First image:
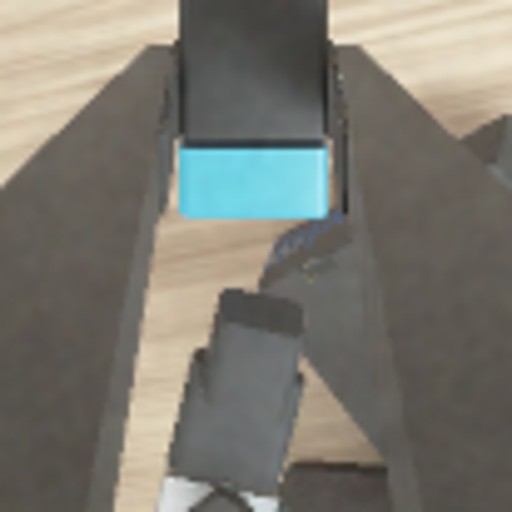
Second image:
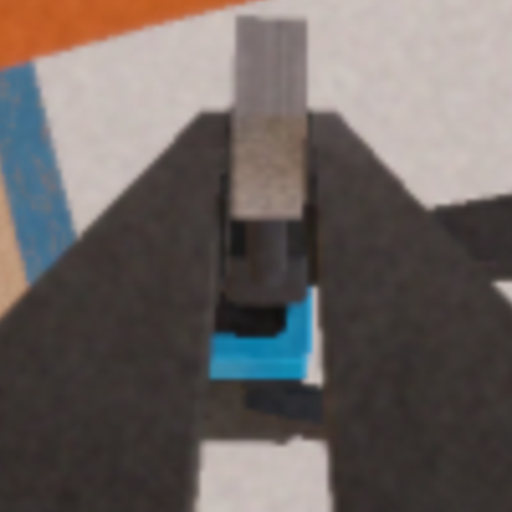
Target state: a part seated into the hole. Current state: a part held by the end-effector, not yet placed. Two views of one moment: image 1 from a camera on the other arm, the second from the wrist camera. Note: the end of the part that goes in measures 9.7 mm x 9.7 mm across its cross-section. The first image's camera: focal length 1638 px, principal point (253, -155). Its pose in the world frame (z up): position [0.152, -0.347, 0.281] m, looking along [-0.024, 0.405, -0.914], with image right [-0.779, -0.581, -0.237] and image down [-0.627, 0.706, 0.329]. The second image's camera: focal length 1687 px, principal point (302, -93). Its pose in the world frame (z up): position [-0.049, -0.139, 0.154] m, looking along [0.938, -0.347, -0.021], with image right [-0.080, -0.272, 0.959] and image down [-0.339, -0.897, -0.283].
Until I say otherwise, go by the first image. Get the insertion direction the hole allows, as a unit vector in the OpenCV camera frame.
[0.00, -0.99, -0.12]
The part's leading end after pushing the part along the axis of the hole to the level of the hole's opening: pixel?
(263, 201)
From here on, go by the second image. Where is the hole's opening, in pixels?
(246, 296)
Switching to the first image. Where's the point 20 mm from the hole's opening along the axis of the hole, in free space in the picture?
(253, 370)
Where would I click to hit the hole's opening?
(253, 195)
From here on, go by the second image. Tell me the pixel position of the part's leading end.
(267, 269)
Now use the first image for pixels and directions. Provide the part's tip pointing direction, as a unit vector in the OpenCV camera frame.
[0.23, -0.96, -0.15]
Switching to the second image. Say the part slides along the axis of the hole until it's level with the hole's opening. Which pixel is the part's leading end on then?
(263, 304)
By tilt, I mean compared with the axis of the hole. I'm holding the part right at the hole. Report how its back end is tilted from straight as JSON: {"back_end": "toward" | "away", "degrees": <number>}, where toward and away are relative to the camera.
{"back_end": "away", "degrees": 13}
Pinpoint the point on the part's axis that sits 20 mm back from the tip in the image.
(268, 163)
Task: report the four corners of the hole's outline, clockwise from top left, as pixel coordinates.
(206, 255), (288, 257), (287, 337), (203, 335)
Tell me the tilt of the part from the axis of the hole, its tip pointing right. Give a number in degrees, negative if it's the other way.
3
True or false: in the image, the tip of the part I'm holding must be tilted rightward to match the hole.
False
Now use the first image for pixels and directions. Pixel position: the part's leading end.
(262, 311)
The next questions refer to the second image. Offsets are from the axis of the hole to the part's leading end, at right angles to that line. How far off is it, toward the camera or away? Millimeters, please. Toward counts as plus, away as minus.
+0.9 mm
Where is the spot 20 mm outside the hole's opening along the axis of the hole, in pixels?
(251, 235)
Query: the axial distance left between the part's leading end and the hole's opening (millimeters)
12.4
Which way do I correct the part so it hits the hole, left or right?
left
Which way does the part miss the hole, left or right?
right
